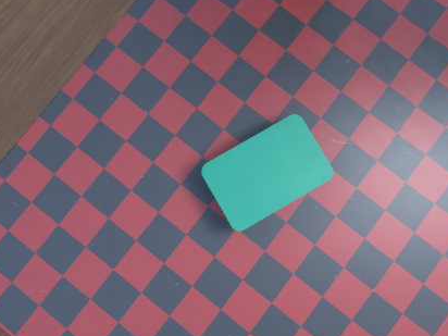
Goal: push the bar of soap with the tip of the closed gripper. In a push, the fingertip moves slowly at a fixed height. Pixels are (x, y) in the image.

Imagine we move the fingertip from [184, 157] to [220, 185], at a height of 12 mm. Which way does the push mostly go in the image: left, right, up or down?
right

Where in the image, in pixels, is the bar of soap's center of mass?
[265, 172]

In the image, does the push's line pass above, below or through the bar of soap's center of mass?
Below it

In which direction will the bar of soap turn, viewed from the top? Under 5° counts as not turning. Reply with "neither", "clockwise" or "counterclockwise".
counterclockwise
